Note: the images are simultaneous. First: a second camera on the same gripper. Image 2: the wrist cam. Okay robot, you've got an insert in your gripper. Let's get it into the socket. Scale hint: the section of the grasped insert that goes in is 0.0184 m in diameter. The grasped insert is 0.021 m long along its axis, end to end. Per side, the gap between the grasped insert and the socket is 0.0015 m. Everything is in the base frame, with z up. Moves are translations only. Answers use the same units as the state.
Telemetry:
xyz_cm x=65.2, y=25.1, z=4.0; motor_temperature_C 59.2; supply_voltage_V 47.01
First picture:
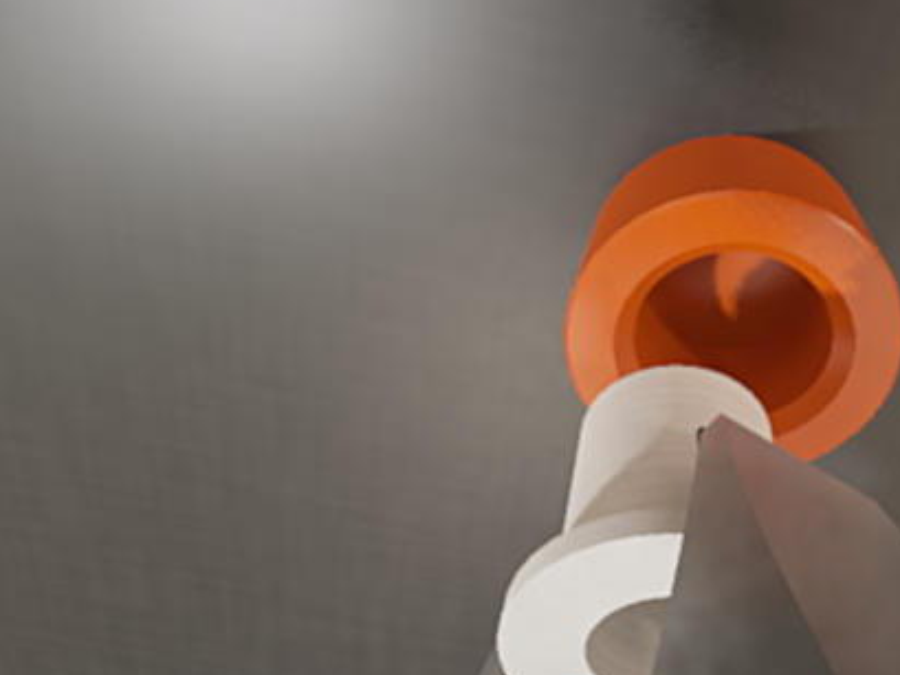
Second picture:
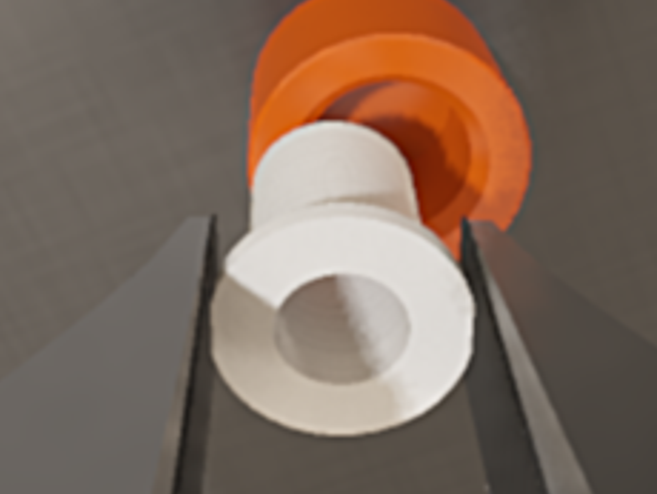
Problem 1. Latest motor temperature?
59.2 C
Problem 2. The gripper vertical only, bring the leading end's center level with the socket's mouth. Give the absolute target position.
x=65.2, y=25.1, z=3.2
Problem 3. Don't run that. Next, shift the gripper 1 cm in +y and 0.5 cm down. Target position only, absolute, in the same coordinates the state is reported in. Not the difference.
x=65.2, y=26.1, z=3.5
